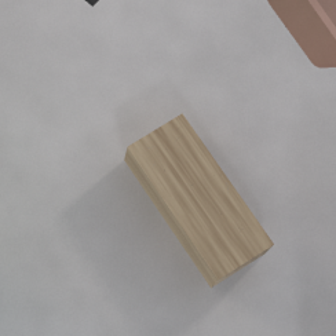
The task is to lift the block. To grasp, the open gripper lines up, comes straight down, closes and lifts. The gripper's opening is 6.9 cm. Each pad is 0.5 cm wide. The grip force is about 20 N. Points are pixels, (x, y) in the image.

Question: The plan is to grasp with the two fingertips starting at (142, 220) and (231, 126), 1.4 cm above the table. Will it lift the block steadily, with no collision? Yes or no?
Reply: Yes
